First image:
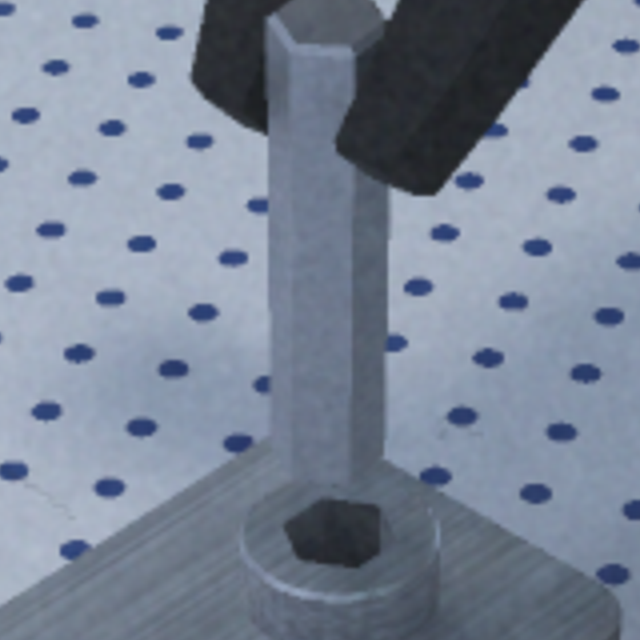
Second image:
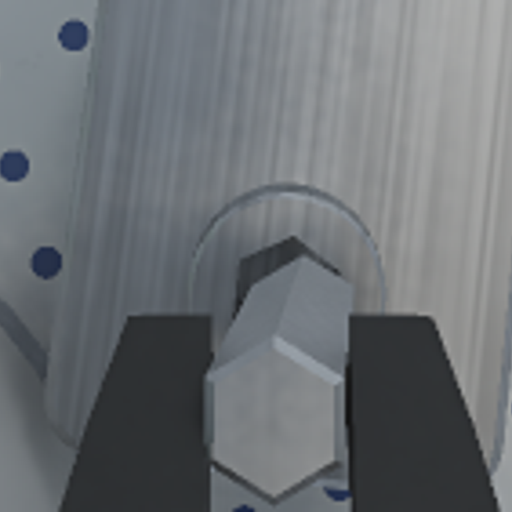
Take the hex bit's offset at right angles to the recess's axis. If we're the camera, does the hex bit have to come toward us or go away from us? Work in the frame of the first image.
toward us

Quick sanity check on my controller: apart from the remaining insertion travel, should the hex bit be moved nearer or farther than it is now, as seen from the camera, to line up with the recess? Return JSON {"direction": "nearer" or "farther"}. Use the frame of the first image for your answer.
{"direction": "nearer"}

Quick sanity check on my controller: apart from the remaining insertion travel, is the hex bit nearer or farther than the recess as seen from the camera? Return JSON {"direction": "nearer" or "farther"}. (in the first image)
{"direction": "farther"}

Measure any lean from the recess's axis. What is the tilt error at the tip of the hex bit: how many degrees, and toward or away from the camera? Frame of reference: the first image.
4° away from the camera

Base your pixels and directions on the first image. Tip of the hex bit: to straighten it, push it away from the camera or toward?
Toward

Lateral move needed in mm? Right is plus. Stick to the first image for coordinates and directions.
1 mm

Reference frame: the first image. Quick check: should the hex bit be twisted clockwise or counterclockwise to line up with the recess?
clockwise
